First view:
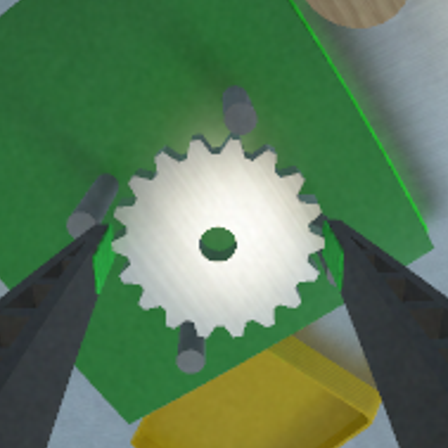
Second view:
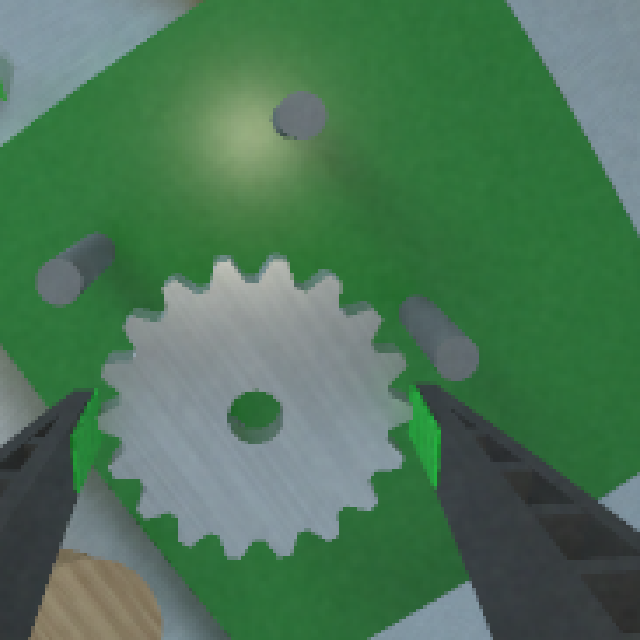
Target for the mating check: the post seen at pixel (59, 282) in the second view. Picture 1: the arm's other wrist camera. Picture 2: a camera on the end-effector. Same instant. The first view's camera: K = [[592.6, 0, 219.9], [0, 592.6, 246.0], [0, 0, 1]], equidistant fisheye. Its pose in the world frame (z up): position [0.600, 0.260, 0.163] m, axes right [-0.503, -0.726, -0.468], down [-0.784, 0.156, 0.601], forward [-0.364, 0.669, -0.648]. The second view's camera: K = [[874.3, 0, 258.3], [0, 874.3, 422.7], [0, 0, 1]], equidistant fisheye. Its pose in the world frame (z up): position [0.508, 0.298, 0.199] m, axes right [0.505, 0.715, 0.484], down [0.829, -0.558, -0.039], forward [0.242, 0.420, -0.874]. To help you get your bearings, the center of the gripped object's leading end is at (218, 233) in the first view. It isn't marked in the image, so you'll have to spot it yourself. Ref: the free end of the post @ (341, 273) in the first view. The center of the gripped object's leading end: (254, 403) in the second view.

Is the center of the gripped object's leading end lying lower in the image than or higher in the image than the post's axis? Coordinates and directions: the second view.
Lower
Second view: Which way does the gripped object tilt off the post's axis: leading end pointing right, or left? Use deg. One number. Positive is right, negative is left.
-2
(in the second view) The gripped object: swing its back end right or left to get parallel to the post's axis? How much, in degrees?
Left, 2 deg
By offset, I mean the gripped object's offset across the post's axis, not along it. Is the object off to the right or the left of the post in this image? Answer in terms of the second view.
The right
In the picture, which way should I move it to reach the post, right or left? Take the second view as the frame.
left
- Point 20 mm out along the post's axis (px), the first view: (354, 301)
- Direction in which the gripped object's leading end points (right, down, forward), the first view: [0.02, -0.37, 0.93]
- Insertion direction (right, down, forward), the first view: [-0.01, -0.37, 0.93]
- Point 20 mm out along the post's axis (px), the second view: (36, 301)
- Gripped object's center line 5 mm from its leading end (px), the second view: (255, 411)
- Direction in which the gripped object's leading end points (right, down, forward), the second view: [-0.04, -0.32, 0.95]
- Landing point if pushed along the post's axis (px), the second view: (253, 377)
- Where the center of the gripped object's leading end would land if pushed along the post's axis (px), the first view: (218, 213)
